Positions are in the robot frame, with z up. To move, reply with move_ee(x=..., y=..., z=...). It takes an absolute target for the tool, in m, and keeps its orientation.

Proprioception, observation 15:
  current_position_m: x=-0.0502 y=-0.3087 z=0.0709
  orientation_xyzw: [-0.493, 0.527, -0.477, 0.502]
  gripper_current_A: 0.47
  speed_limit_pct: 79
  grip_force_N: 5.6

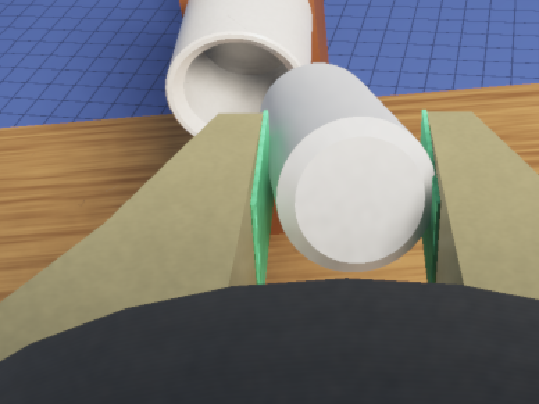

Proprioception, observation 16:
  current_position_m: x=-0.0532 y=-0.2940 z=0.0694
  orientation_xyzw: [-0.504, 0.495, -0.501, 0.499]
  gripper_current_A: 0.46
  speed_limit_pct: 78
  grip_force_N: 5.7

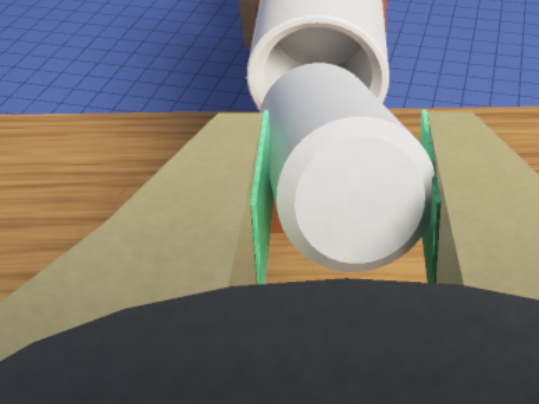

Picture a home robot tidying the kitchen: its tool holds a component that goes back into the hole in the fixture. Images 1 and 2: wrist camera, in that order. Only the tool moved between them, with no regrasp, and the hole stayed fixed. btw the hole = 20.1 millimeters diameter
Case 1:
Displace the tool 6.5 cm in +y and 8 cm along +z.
move_ee(x=-0.0532, y=-0.2290, z=0.1494)
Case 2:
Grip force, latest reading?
5.7 N
